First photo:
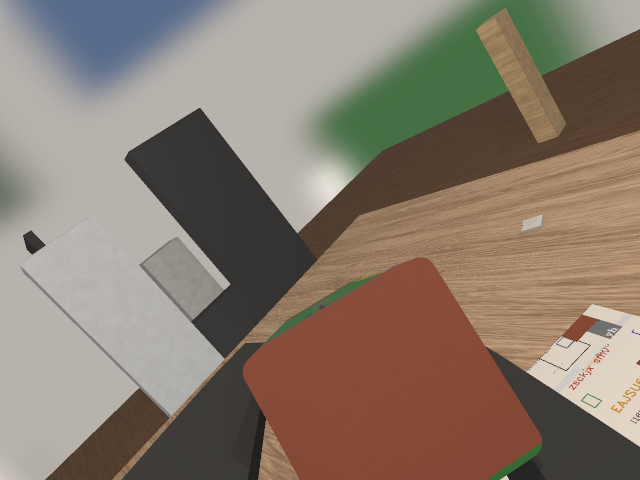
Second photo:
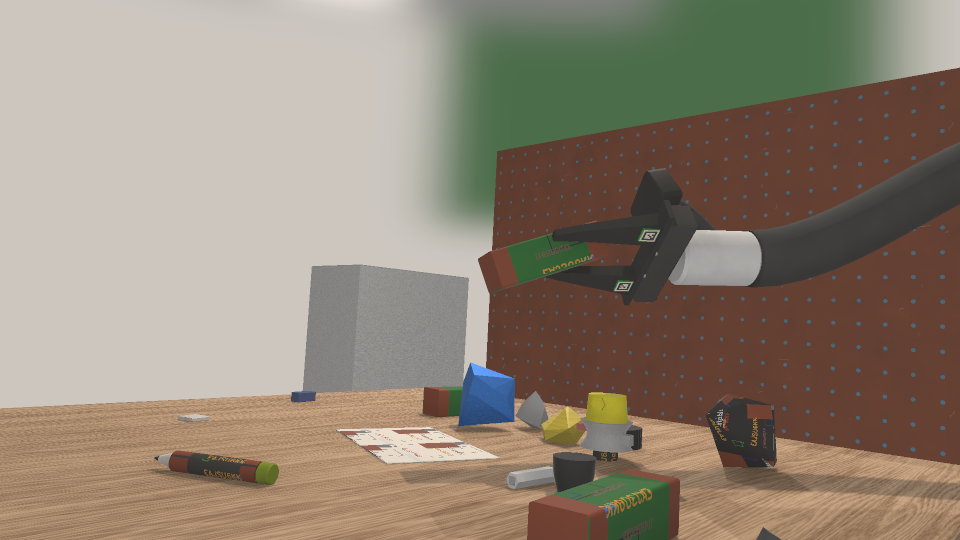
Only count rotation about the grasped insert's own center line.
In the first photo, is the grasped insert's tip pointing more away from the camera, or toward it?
away
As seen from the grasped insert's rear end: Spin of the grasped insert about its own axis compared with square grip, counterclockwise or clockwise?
counterclockwise
